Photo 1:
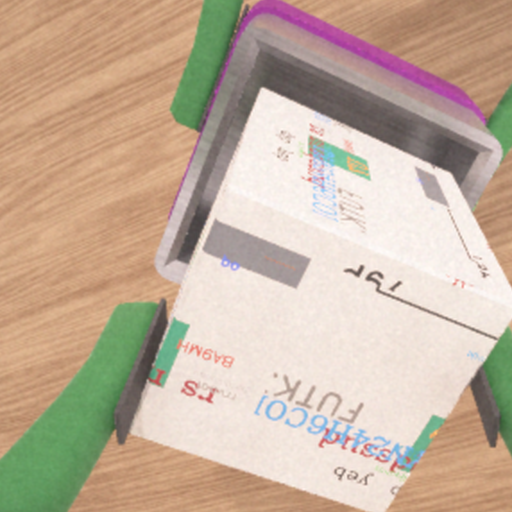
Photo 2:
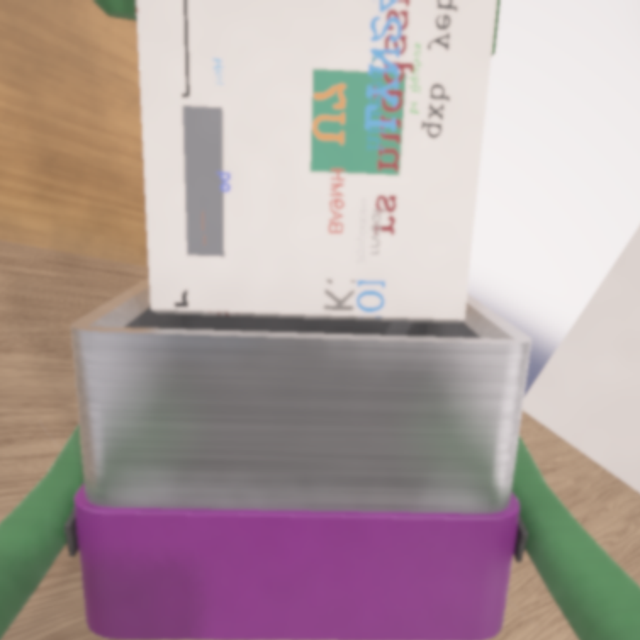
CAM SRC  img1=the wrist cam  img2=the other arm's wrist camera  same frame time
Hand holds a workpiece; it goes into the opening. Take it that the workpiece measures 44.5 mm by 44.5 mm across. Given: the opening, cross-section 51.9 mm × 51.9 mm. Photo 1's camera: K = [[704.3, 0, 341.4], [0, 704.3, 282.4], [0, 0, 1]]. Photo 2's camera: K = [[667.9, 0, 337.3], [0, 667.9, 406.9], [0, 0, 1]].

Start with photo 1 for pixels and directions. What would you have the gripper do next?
It's lined up and straight, so push it straight in.
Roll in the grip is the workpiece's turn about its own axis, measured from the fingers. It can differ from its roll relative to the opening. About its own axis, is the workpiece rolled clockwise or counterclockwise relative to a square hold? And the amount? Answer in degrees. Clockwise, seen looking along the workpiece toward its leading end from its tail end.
Clockwise, 23 deg
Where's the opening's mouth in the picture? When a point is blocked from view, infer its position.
[323, 210]
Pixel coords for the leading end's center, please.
[316, 219]
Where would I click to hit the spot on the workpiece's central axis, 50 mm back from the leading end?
[315, 336]
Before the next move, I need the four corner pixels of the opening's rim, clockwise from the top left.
[259, 50], [481, 155], [375, 341], [174, 263]
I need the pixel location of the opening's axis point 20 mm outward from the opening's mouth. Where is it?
[324, 247]
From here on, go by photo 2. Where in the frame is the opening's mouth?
[305, 298]
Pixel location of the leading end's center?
[309, 294]
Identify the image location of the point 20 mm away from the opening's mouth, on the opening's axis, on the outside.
[309, 173]
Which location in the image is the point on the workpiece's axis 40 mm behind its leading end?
[316, 35]
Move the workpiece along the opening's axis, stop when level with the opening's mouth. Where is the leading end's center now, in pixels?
[309, 295]
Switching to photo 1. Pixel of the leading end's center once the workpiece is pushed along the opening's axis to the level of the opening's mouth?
[316, 219]
